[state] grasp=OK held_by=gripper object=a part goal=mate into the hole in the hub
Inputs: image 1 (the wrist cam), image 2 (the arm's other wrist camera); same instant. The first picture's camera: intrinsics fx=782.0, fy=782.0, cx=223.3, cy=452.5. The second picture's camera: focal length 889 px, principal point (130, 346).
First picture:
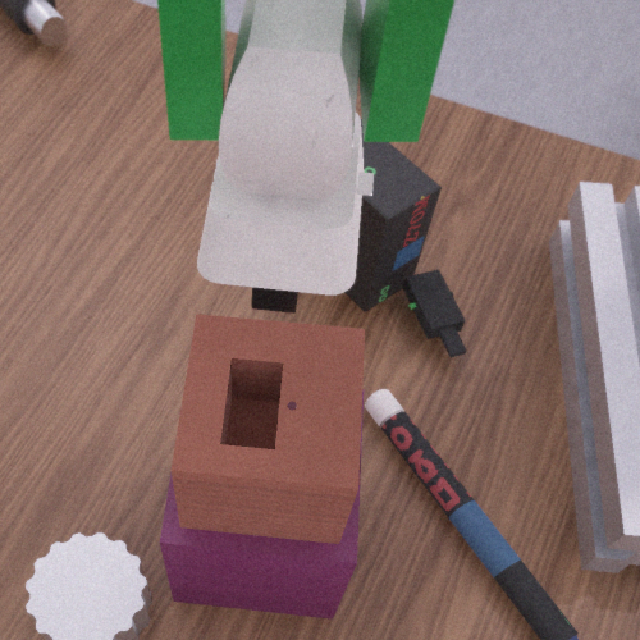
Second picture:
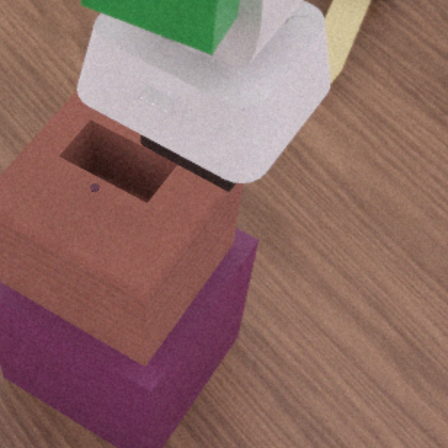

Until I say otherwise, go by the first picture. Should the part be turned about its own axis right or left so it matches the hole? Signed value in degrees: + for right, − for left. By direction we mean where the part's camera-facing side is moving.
1

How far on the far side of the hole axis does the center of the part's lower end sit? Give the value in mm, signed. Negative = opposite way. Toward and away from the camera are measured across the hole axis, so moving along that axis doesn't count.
20.2

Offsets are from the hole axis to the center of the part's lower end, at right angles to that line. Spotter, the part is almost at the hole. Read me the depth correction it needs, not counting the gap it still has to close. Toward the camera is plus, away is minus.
+20.2 mm

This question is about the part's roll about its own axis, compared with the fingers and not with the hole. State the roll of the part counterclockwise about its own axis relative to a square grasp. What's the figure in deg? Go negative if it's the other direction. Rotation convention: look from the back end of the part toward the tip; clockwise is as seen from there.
-7

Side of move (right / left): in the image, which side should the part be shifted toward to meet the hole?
Left

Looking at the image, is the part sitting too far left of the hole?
No
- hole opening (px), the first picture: (252, 402)
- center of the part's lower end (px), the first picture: (278, 275)
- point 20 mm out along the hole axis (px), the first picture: (254, 351)
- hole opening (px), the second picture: (118, 160)
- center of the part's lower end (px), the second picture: (197, 153)
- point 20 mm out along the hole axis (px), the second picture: (115, 93)
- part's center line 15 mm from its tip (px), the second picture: (202, 96)
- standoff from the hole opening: 18.9 mm
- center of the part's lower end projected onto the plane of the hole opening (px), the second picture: (192, 213)
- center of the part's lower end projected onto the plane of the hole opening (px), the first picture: (274, 329)

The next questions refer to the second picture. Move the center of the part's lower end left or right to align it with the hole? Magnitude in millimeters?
15.7 mm left

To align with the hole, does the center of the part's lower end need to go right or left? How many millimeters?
15.7 mm left
